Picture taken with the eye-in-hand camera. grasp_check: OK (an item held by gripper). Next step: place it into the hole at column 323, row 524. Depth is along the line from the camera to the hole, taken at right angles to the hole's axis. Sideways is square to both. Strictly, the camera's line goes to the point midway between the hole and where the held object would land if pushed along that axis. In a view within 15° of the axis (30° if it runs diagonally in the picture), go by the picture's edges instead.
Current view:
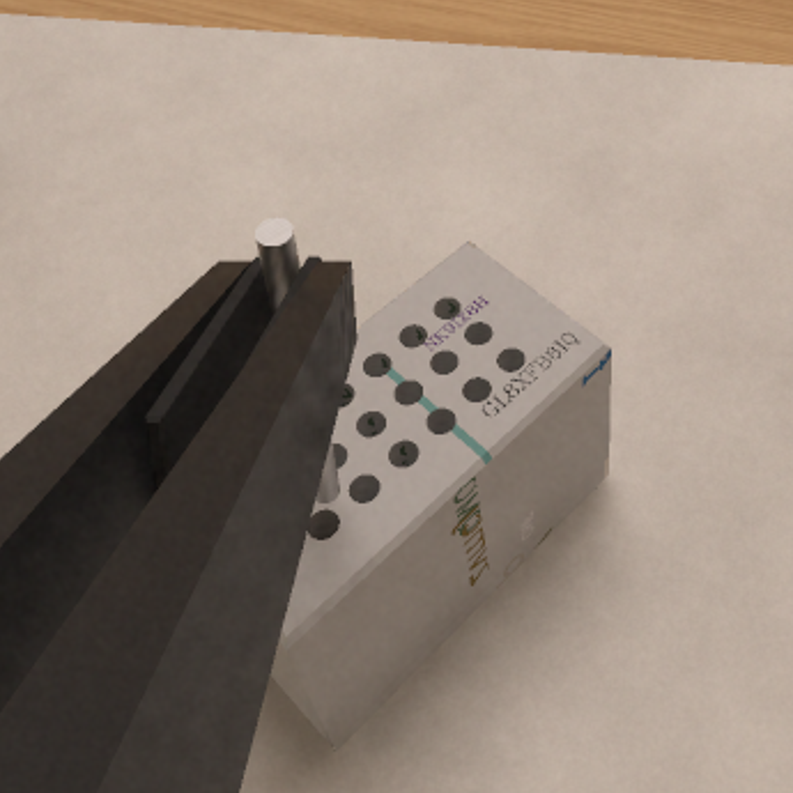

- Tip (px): (325, 490)
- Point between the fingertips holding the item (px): (292, 294)
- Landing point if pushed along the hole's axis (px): (331, 506)
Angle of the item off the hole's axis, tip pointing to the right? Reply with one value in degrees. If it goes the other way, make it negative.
-3.6
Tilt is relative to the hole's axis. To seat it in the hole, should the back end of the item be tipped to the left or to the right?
left
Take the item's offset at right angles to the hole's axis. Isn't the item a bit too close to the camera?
No
